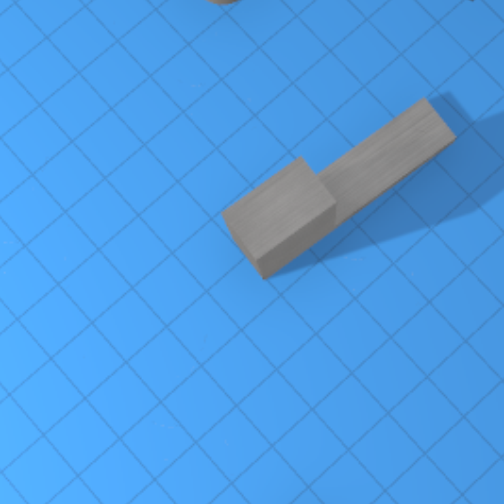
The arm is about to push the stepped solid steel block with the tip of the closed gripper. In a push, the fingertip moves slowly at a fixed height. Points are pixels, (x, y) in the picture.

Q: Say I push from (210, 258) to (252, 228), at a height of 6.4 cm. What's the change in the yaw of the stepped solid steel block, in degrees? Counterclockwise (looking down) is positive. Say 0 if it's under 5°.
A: 0

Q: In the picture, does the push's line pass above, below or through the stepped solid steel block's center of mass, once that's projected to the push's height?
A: Through it

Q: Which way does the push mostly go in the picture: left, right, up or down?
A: right
